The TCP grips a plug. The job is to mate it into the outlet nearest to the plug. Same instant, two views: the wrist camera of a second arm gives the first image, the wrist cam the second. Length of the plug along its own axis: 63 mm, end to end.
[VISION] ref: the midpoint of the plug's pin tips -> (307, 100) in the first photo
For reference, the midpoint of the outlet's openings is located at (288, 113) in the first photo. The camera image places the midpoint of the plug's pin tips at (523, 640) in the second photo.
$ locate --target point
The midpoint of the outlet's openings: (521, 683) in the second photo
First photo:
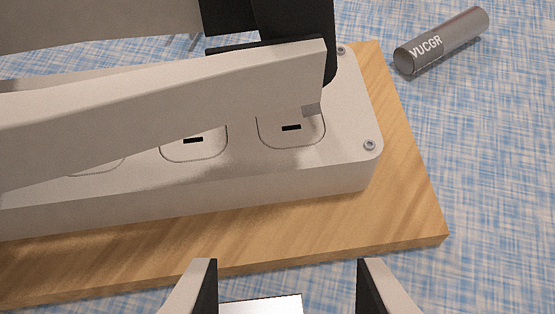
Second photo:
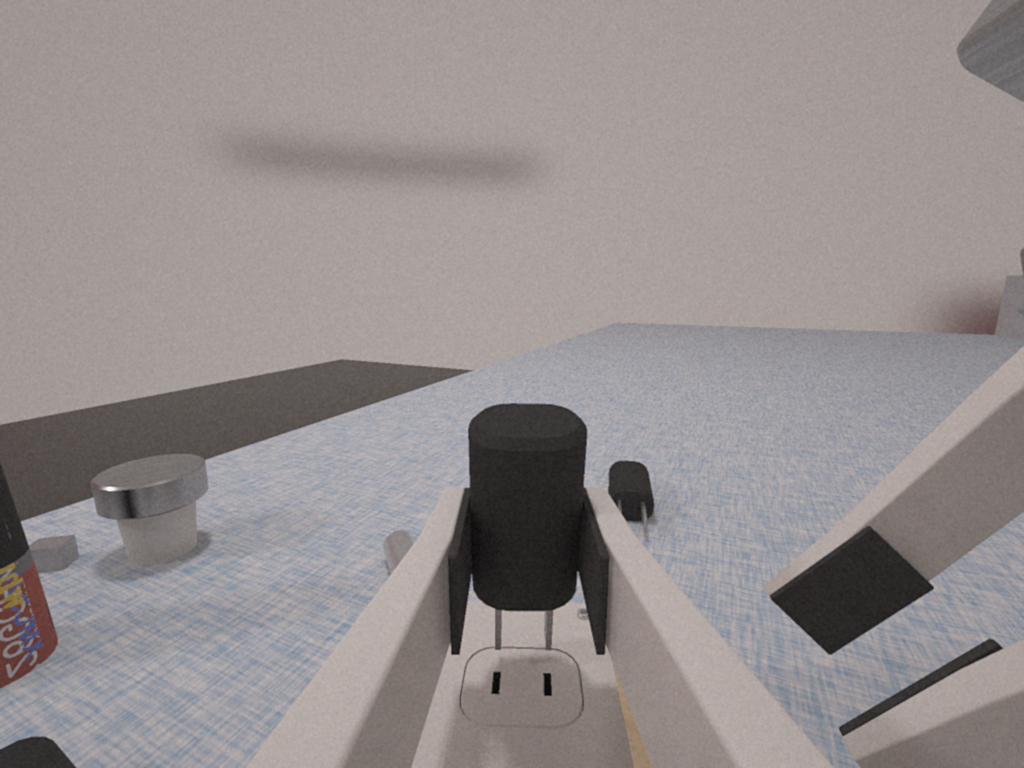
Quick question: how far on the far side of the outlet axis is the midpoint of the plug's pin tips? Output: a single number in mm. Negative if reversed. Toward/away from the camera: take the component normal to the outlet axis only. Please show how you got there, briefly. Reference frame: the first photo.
The first photo: leading end at (307, 100), outlet at (288, 113)
The second photo: leading end at (523, 640), outlet at (521, 683)
Let g be the gap along the axis, d the offset away from the first photo's camera, and s the offset to the right in the first photo
s ≈ 6.5 mm
In the first photo it looks 4.8 mm out along the axis: 0.6 g + 0.8 d - 0.03 s = 4.8
In the second photo it looks 0.3 mm across the axis (right is positive): -0.97 d + 0.24 s = 0.3
Solving: g = 6.6 mm, d = 1.3 mm
Answer: 1.3
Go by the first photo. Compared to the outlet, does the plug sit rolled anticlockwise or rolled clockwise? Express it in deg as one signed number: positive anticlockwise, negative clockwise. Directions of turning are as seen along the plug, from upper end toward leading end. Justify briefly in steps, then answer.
Across its leading end, its midline runs from (299, 102) to (316, 97)
Matched to the outlet, that would run from (298, 101) to (316, 98)
So it's rolled about 2° anticlockwise
Answer: 2
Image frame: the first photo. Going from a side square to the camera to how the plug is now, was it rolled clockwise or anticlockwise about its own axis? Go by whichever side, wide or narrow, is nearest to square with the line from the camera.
anticlockwise
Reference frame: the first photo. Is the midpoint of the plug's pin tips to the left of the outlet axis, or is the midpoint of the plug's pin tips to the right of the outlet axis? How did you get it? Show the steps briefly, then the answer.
Leading end at (307, 100), outlet at (288, 113)
Gap along the axis ≈ 6.5 mm
Pushed straight in, it lands at (306, 111)
Its miss has a component of 18.2 px to the right
Scale that way ≈ 2.78 px/mm
Offset = 18.2 / 2.78 = 6.5 mm
Answer: right
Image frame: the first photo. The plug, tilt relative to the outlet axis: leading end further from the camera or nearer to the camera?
further
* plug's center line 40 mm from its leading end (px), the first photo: (293, 13)
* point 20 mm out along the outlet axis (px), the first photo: (289, 75)
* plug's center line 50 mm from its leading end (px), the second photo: (526, 473)
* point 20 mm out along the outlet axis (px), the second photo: (522, 612)
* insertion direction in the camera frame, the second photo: [0.00, 0.98, 0.20]
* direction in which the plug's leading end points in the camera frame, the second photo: [-0.01, 0.94, 0.35]
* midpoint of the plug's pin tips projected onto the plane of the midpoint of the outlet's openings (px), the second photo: (523, 662)
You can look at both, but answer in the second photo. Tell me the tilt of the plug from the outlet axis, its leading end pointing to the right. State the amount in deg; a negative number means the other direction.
-1
